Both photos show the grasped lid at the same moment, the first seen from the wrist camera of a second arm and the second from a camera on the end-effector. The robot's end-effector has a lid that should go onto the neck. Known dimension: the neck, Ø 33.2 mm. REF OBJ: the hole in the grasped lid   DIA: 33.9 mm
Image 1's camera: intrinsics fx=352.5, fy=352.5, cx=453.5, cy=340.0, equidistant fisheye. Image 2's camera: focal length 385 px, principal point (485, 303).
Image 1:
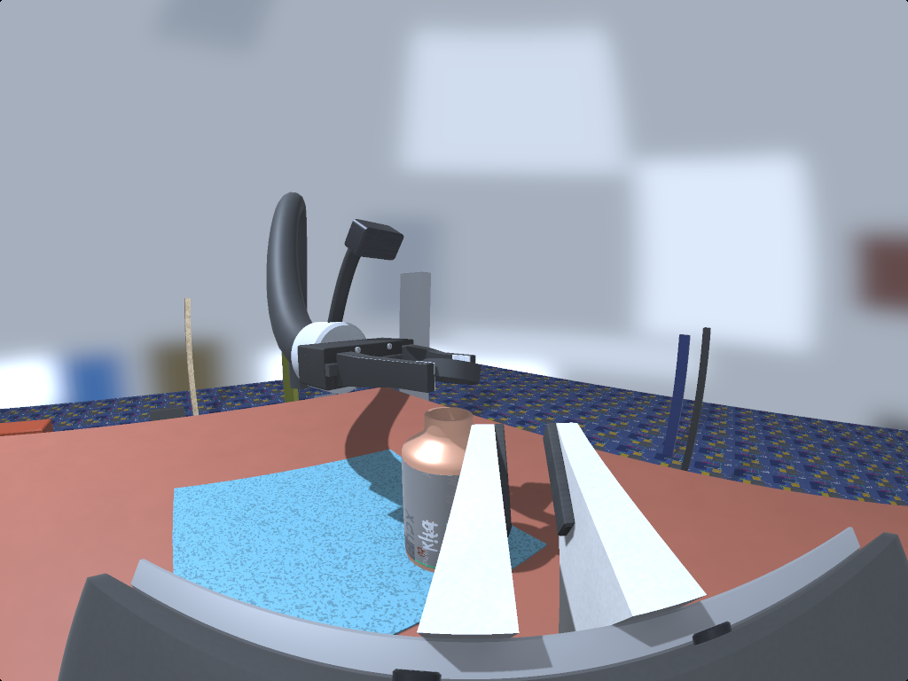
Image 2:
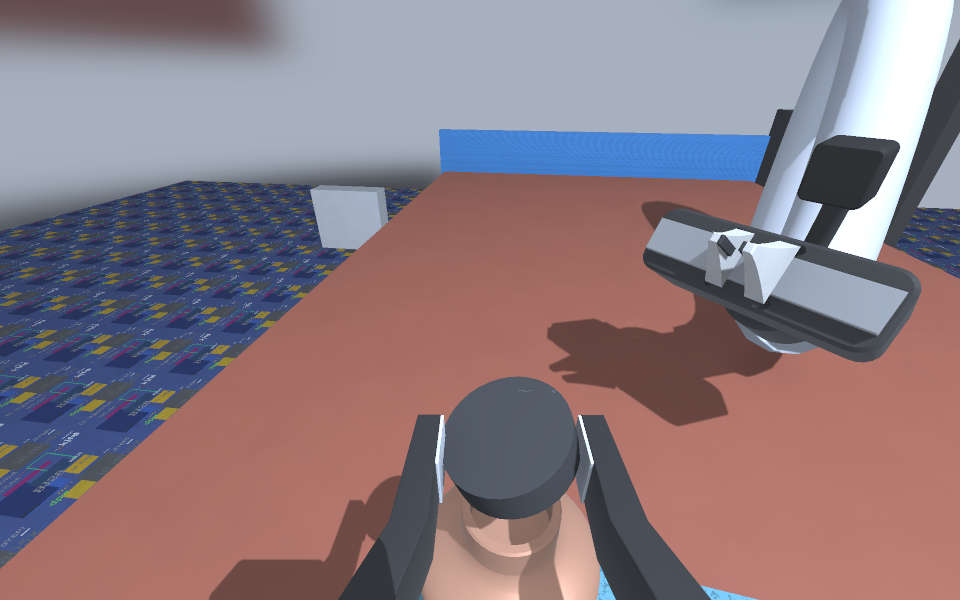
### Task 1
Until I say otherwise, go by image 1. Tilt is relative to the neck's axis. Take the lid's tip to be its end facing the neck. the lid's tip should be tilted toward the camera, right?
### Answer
no

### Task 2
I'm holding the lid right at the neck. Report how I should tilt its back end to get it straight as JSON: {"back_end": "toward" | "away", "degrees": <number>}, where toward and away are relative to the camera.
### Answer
{"back_end": "toward", "degrees": 18}

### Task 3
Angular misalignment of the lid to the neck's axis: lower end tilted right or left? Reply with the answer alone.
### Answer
Left

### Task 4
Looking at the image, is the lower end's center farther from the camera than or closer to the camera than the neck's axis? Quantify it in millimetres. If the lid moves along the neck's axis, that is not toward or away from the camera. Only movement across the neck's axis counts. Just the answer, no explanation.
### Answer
Closer, 1 mm

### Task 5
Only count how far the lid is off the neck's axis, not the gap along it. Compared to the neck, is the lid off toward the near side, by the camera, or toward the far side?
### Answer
Toward the near side, 1 mm.
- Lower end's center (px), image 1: (450, 380)
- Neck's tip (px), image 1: (448, 413)
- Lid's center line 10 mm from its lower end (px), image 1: (451, 365)
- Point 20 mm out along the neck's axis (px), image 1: (449, 385)
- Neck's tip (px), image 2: (511, 502)
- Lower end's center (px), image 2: (515, 451)
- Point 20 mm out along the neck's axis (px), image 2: (513, 461)
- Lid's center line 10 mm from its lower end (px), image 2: (506, 432)
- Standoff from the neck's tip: 23 mm
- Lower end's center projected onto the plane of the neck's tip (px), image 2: (512, 499)
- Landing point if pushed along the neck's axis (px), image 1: (449, 414)
